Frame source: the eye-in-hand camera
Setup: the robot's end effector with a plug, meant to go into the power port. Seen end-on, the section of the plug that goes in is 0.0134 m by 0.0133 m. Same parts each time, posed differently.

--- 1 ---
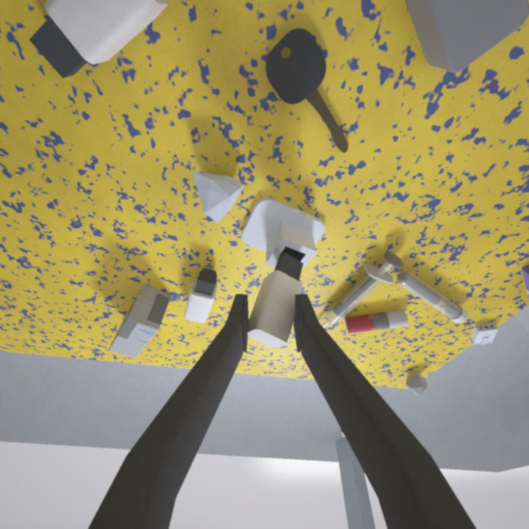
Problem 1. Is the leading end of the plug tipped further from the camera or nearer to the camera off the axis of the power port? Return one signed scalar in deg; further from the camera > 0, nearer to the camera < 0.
-11
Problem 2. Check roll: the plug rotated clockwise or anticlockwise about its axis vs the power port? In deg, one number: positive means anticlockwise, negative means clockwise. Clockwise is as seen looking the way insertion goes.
-5
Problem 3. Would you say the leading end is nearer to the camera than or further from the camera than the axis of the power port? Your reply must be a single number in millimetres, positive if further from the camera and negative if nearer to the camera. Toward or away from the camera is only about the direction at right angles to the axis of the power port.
0.7
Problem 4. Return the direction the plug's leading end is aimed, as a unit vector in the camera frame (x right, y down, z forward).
[0.29, -0.80, 0.53]

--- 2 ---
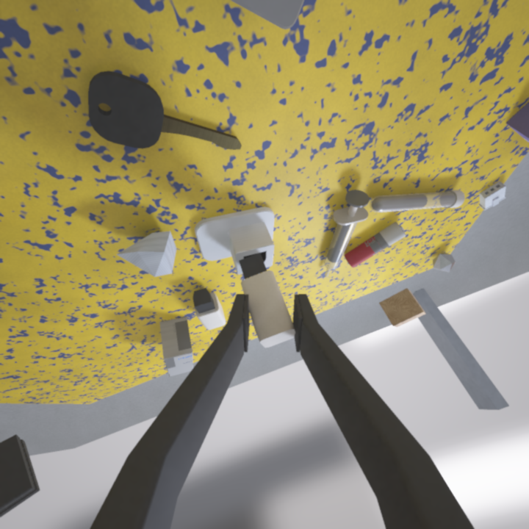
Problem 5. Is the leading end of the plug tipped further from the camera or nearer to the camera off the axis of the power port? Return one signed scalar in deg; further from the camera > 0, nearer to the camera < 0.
0
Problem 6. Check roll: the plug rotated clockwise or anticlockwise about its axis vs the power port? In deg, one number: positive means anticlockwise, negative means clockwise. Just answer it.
13
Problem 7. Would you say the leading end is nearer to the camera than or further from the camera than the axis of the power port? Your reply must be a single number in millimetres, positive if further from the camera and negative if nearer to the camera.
0.0
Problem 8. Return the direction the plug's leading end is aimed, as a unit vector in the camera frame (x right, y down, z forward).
[-0.30, -0.80, 0.52]

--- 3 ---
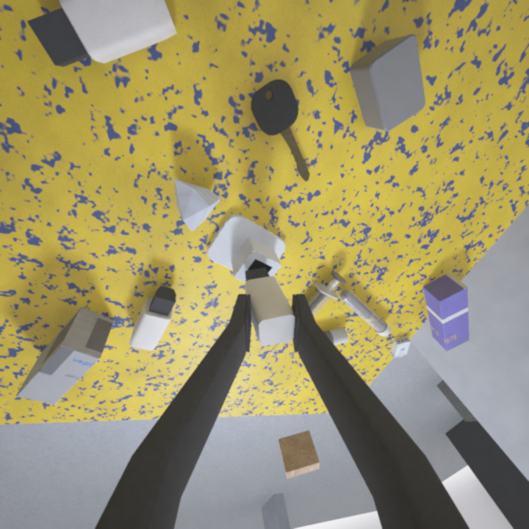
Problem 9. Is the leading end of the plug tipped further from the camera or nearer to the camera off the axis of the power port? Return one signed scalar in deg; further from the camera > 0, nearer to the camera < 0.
4
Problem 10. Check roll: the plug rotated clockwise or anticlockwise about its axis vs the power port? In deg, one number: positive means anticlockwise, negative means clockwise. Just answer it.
37
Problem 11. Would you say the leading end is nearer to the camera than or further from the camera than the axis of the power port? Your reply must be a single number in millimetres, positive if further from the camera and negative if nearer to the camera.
2.1
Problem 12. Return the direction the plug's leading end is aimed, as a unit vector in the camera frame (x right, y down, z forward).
[-0.24, -0.48, 0.84]
